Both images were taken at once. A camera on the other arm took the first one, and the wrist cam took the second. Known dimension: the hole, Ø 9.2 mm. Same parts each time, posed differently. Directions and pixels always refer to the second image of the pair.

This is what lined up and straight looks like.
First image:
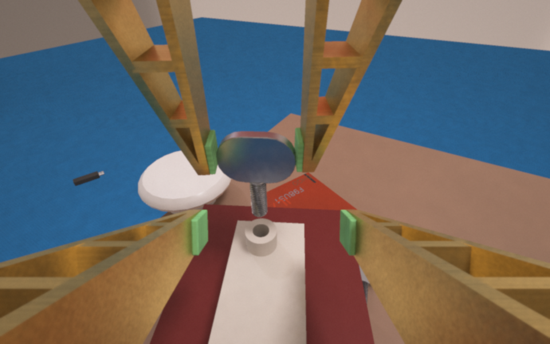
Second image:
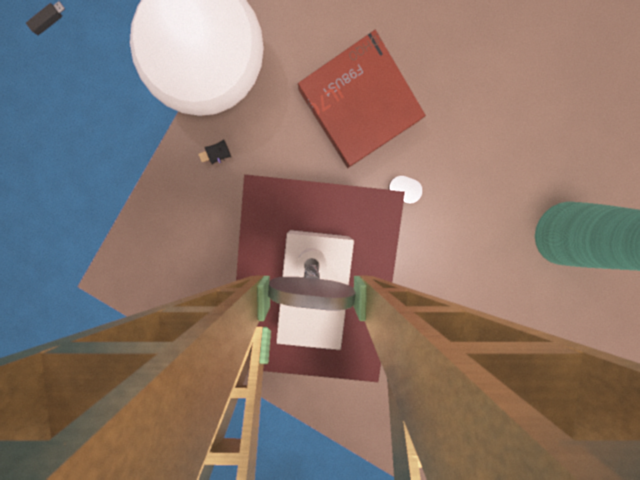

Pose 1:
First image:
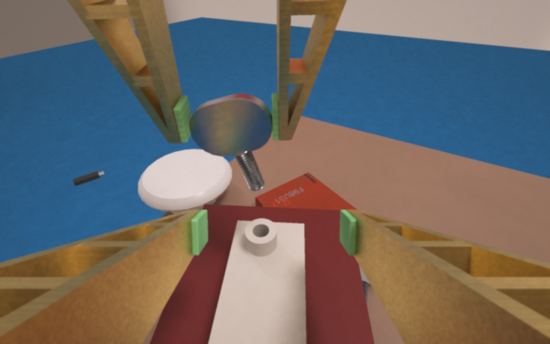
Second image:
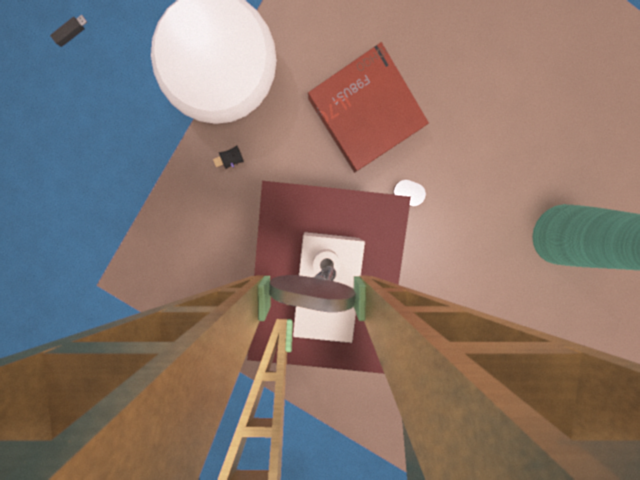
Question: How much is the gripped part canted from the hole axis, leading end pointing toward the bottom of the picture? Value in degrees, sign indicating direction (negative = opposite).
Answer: 1

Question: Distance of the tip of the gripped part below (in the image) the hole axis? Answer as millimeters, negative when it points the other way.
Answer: -2
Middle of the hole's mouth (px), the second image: x=326, y=265
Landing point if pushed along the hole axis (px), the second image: x=326, y=261
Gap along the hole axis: 30 mm
